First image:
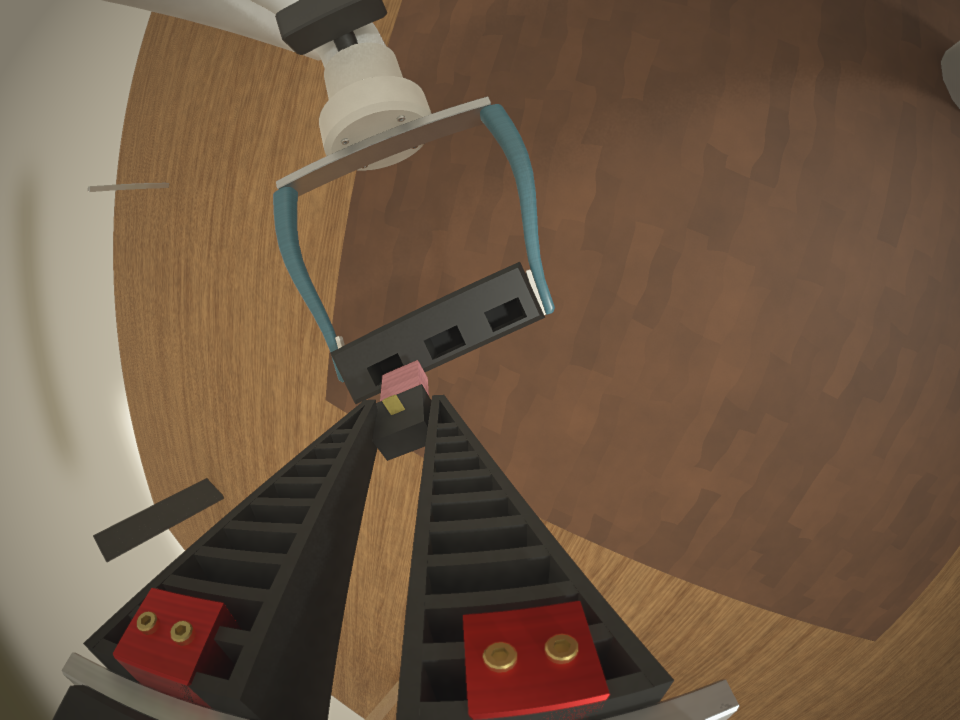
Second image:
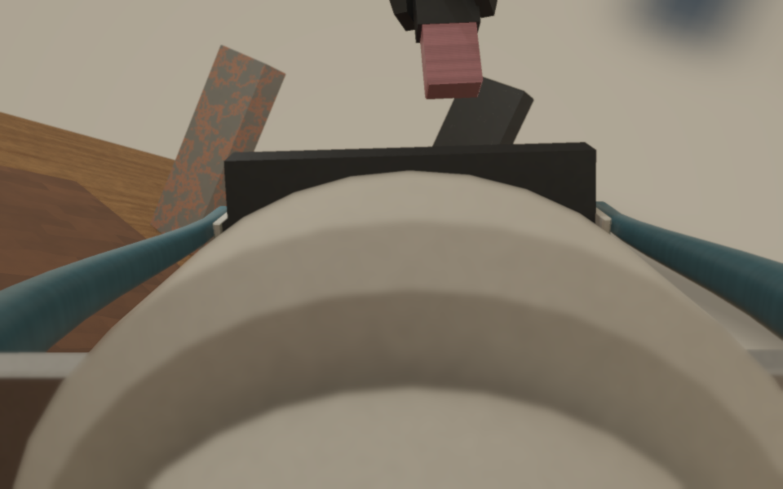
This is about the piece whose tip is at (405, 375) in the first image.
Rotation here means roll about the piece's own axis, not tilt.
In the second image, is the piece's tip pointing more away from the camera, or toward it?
toward

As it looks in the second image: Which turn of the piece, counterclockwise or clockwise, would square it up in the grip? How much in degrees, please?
counterclockwise, 19 degrees

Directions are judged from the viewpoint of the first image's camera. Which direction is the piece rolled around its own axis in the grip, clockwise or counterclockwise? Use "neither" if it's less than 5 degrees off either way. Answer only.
counterclockwise

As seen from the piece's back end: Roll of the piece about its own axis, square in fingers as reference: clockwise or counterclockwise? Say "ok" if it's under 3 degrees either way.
counterclockwise

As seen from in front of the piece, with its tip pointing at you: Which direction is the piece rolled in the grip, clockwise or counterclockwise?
clockwise
